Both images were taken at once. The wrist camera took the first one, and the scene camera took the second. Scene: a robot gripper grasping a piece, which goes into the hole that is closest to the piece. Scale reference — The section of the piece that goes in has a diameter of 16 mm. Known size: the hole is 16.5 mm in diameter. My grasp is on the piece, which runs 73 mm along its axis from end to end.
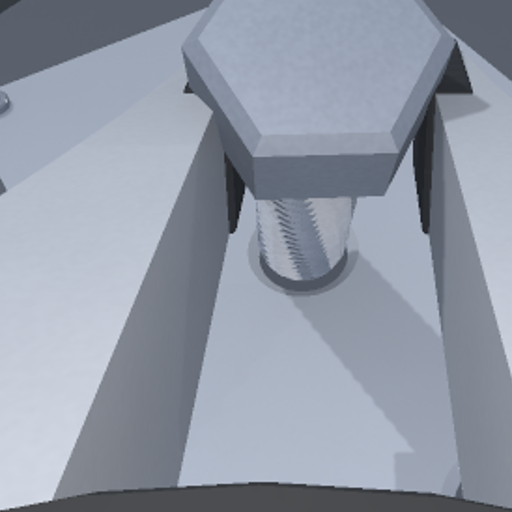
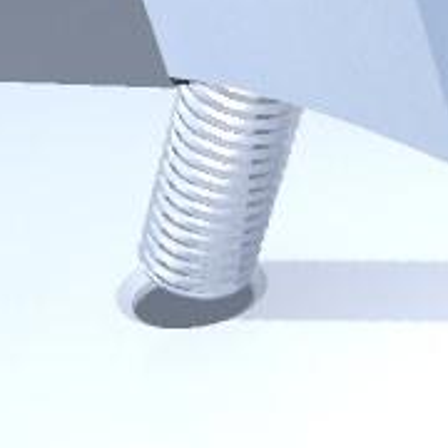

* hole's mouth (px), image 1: [303, 249]
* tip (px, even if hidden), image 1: [301, 239]
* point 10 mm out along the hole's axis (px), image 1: [301, 214]
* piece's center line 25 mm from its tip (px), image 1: [306, 192]
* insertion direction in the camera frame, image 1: [0.00, 0.73, 0.69]
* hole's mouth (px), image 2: [192, 288]
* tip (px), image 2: [195, 262]
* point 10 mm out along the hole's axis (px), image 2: [184, 226]
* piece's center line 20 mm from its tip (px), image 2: [225, 153]
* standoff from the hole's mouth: 4.8 mm
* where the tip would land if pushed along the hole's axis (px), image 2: [199, 292]
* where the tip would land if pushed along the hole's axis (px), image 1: [302, 255]
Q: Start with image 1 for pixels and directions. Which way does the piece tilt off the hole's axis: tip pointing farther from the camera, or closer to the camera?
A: farther
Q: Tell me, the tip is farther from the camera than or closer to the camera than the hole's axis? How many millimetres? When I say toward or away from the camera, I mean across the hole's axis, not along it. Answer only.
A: 1.5 mm closer
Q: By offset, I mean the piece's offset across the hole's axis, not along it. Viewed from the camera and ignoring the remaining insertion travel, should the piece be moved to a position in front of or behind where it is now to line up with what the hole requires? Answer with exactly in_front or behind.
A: behind
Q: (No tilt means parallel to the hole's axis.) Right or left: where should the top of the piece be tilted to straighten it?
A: left
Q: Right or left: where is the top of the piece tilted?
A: right
